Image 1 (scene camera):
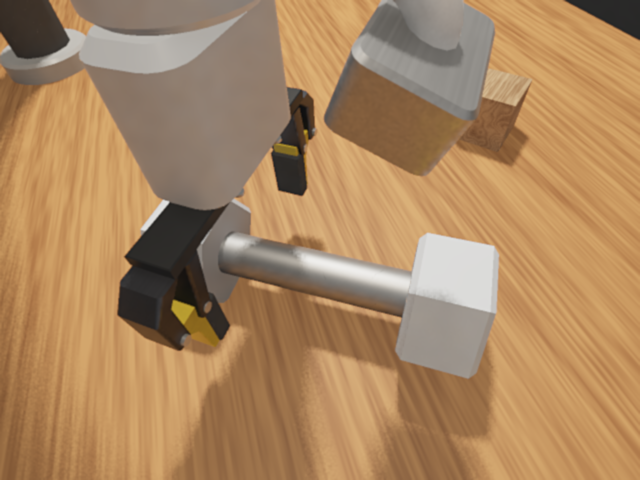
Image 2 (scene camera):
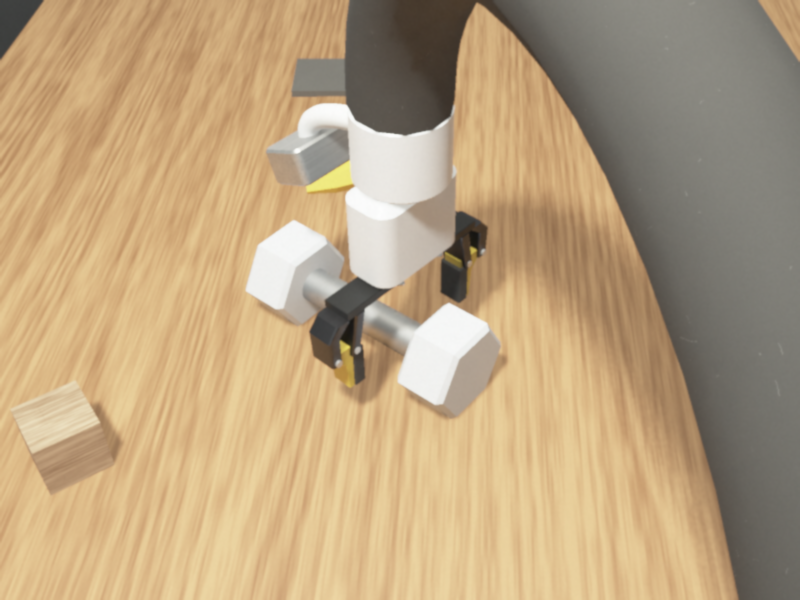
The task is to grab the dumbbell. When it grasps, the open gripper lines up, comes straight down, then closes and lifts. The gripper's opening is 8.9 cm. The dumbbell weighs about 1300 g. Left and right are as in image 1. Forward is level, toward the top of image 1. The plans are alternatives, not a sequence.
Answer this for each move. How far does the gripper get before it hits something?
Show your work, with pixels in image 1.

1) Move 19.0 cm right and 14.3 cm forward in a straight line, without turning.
Path of the gripper's tip: (257, 249) to (526, 89)
Height above the table: 3.5 cm to 3.5 cm
After 3.9 cm, a finger hits the dumbbell at (269, 272).
Answer: About 3.9 cm

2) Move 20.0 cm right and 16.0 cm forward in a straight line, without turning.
Path of the gripper's tip: (257, 249) to (532, 77)
Height above the table: 3.5 cm to 3.5 cm
After 3.7 cm, a finger hits the dumbbell at (266, 272).
Answer: About 3.7 cm

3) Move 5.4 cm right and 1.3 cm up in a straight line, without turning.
Path of the gripper's tip: (257, 249) to (356, 230)
Height above the table: 3.5 cm to 4.8 cm
Nothing is in the way.
Answer: All the way

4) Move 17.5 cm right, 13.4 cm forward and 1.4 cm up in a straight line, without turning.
Path of the gripper's tip: (257, 249) to (515, 79)
Height above the table: 3.5 cm to 4.9 cm
After 4.0 cm, a finger hits the dumbbell at (271, 267).
Answer: About 4.0 cm
